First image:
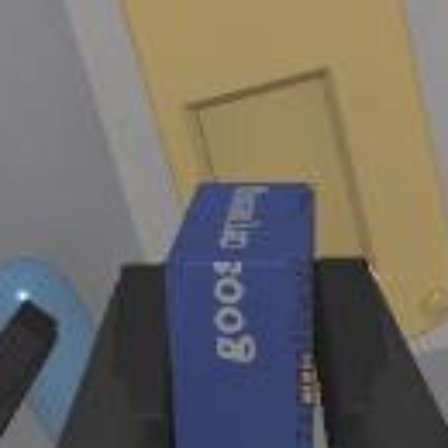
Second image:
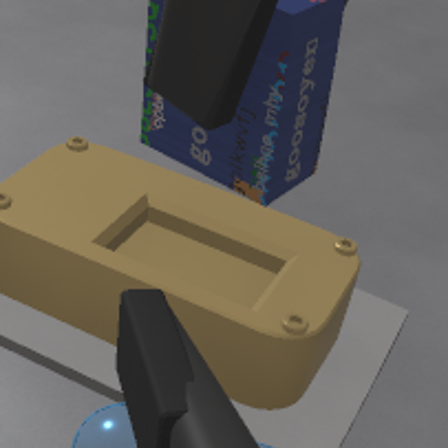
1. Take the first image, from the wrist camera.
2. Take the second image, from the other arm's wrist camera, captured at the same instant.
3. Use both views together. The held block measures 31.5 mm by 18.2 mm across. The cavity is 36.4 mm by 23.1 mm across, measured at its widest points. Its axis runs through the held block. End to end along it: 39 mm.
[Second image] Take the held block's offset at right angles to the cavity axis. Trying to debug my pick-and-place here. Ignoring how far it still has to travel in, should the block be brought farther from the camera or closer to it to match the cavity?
Farther
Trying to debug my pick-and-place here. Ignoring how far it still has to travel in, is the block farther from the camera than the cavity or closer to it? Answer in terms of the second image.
Closer
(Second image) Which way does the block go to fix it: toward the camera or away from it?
Away from the camera, 7 mm.
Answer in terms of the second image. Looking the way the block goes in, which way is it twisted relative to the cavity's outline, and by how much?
Clockwise, 13°
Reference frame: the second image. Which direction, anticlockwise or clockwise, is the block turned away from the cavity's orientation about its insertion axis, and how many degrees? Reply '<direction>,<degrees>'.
clockwise,13
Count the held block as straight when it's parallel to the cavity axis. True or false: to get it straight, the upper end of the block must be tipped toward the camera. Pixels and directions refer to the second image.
False
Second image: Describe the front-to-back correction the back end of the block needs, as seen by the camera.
Leaning away from the camera
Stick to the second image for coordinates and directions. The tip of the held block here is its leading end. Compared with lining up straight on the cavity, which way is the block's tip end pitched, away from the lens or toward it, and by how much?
Away from the lens, 3°
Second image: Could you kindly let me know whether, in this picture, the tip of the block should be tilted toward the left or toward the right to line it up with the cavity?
The tip should be tilted toward the left.
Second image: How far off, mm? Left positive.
-3 mm
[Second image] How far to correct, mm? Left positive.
3 mm
